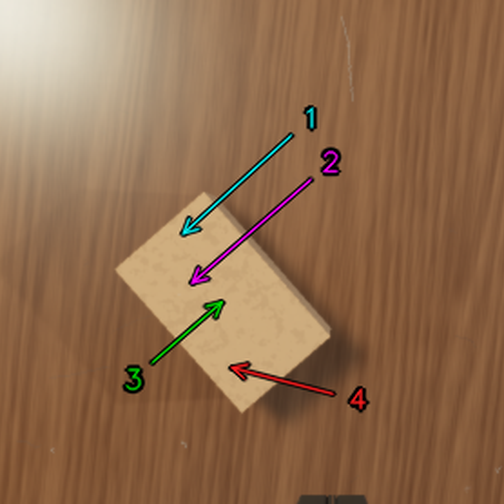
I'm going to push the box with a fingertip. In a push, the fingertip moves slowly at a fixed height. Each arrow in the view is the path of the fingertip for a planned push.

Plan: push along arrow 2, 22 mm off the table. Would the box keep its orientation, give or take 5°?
No
